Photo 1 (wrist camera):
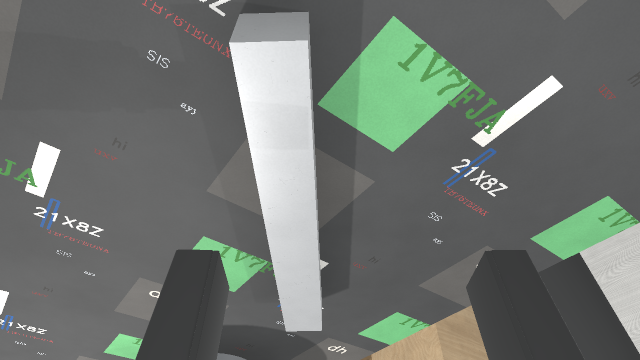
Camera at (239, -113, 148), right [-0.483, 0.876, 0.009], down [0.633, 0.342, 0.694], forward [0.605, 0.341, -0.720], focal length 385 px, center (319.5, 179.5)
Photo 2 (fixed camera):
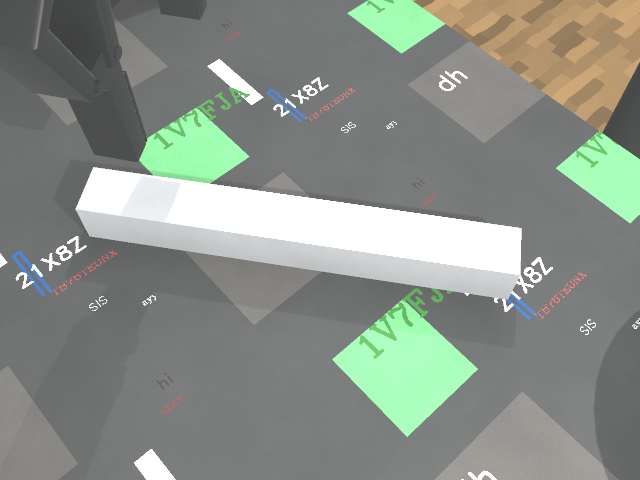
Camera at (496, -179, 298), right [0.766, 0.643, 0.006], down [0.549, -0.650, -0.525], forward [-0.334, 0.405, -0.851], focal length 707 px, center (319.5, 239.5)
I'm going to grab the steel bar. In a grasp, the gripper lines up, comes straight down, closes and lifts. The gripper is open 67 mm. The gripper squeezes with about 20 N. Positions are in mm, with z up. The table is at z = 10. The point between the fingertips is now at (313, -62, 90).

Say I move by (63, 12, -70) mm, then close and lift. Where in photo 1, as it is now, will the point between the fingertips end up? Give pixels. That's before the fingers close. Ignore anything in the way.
(296, 219)

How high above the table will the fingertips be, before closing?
11 mm

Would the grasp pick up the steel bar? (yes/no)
yes
